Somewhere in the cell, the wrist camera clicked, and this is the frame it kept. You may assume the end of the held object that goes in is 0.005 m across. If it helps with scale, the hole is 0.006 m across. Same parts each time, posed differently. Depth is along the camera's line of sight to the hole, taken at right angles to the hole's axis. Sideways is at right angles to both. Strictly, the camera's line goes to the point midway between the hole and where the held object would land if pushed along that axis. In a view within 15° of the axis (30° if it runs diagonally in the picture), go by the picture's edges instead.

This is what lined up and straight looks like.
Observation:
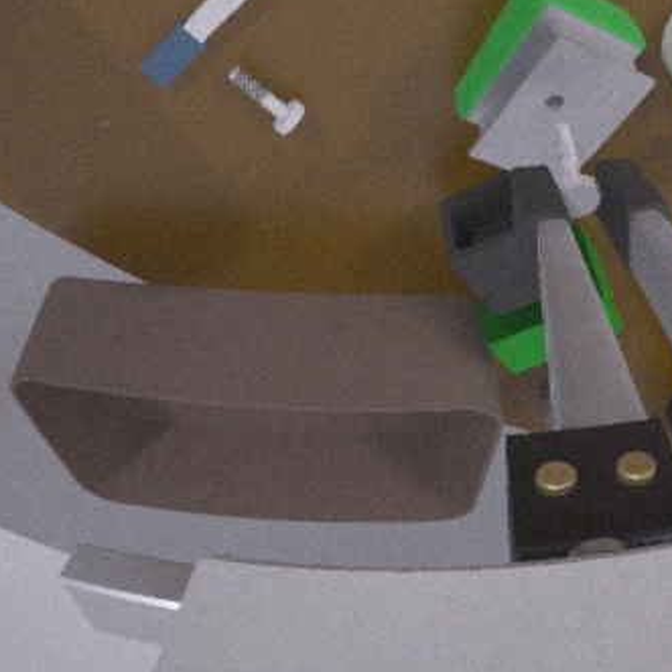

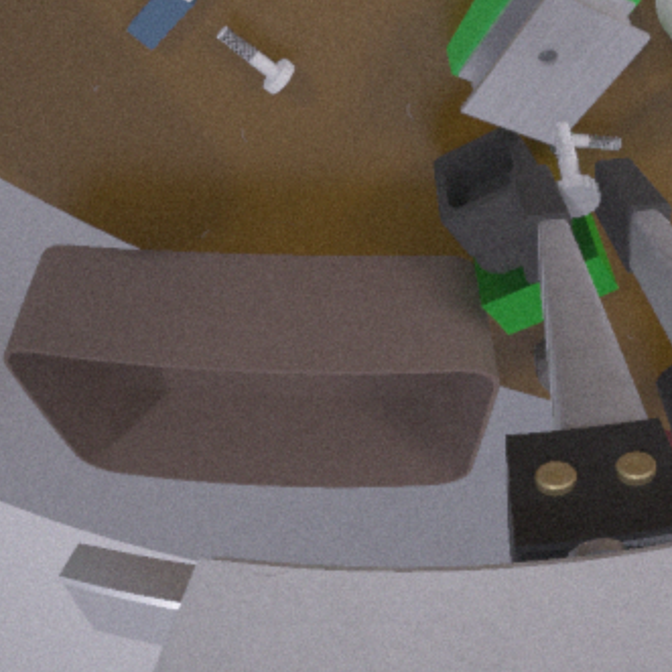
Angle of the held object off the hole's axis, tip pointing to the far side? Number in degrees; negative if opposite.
3

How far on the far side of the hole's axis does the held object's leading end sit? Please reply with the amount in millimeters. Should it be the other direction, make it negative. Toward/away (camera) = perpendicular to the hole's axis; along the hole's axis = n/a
10.7
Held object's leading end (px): x=560, y=128
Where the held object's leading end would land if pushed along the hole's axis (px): x=550, y=86

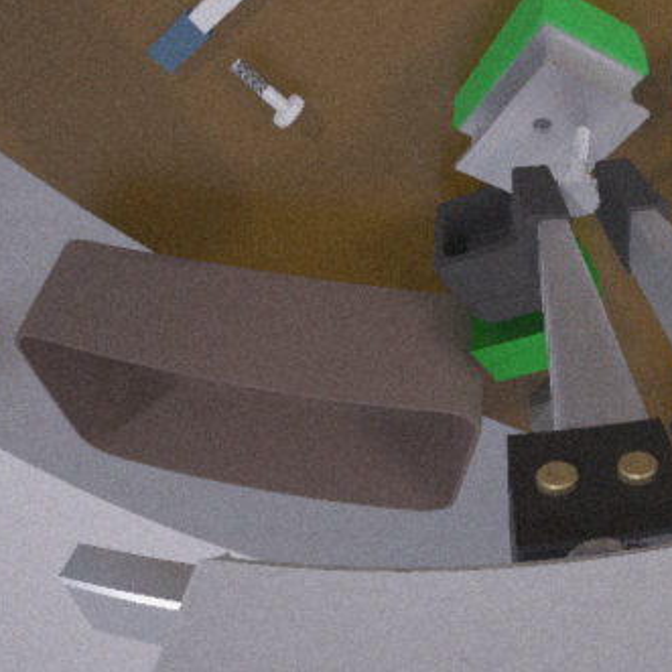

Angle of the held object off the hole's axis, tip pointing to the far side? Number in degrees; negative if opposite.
8
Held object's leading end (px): x=581, y=133
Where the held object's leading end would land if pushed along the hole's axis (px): x=580, y=128

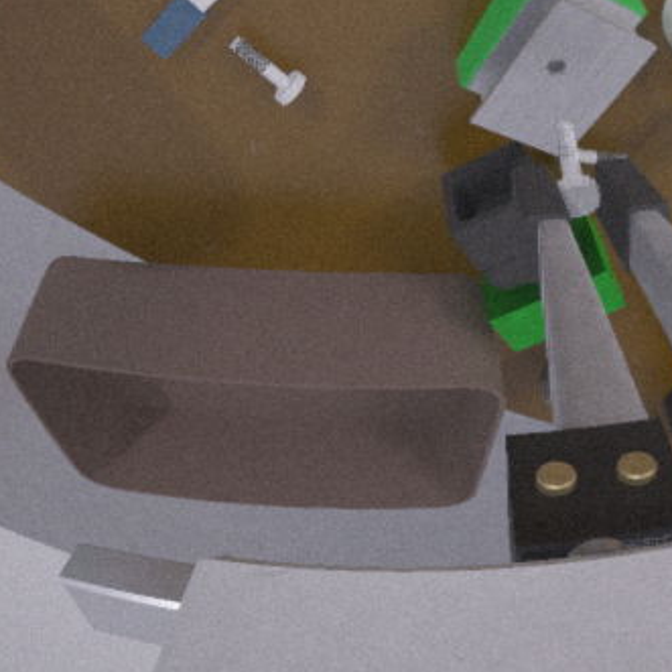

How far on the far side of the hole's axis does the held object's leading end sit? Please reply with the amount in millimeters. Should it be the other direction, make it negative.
7.5
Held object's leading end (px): x=564, y=128
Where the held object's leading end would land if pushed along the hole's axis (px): x=555, y=89

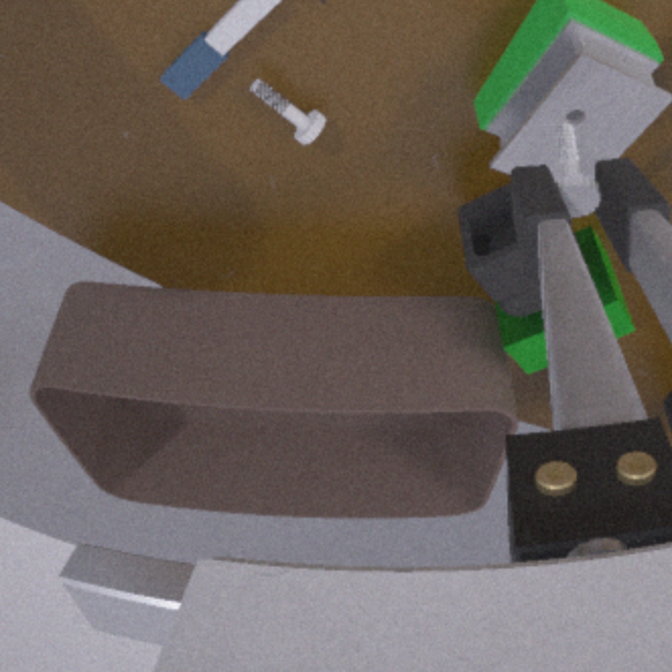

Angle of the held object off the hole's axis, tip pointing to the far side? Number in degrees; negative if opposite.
3

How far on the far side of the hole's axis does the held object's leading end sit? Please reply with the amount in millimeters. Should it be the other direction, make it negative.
-6.4
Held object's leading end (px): x=564, y=129
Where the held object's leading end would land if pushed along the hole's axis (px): x=558, y=104

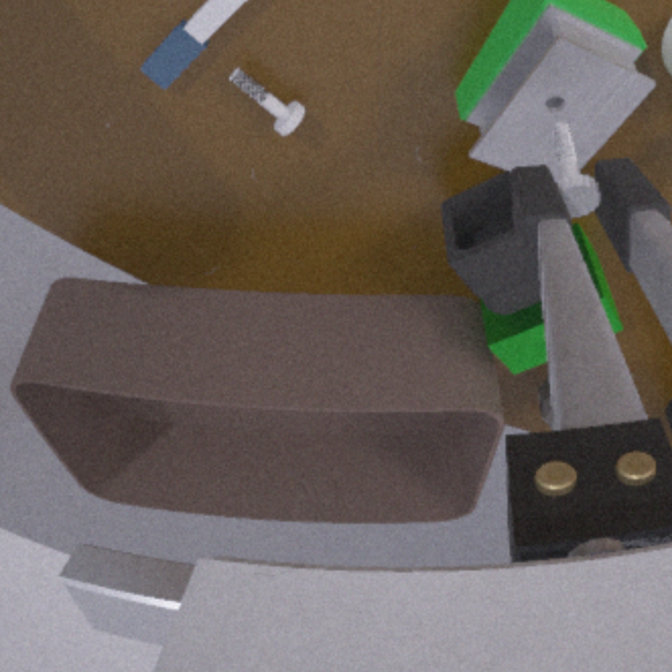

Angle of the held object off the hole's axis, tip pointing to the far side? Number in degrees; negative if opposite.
0

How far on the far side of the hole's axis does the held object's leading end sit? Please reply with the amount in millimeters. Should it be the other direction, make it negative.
-0.4
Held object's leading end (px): x=560, y=128
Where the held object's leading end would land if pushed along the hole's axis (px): x=554, y=103

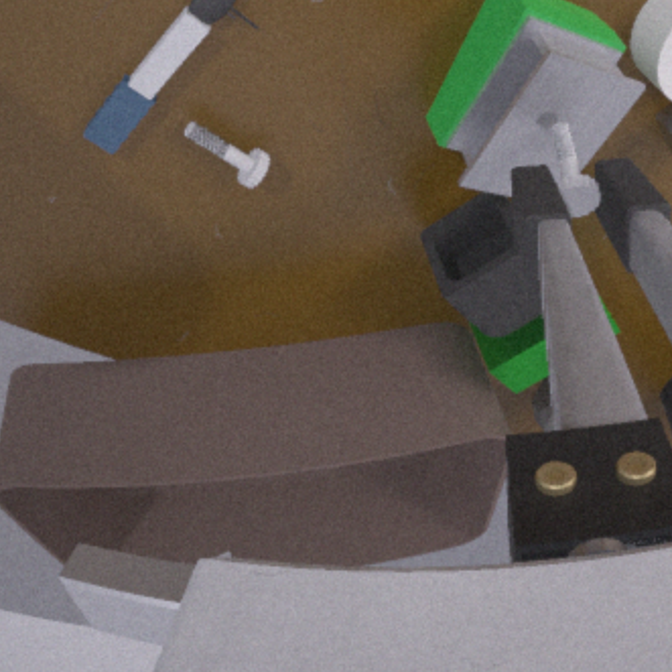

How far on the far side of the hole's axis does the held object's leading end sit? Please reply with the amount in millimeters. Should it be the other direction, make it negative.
3.3
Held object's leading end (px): x=560, y=128
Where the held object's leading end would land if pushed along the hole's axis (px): x=558, y=124

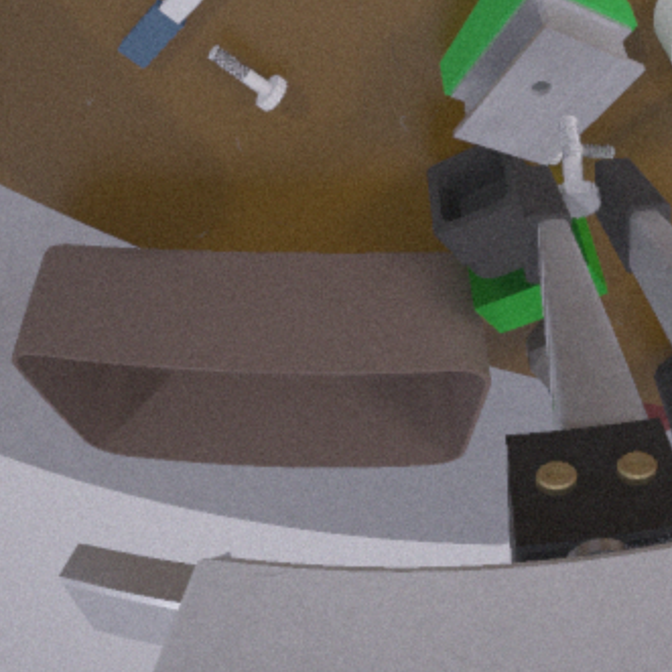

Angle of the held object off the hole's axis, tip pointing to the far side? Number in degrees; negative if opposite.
-1

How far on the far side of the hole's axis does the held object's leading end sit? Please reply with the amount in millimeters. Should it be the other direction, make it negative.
2.3
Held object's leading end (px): x=567, y=120
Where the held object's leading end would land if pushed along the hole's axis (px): x=561, y=90
